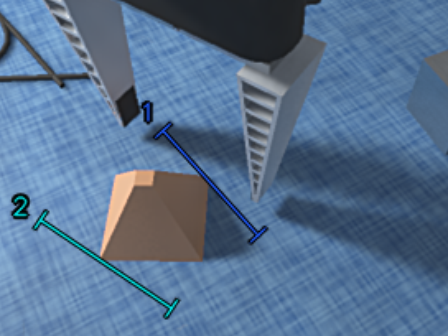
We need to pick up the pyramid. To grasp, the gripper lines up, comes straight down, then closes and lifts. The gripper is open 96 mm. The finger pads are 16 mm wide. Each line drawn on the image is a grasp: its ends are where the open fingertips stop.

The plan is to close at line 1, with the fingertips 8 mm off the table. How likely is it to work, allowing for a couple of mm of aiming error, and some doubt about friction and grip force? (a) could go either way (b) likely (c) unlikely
c
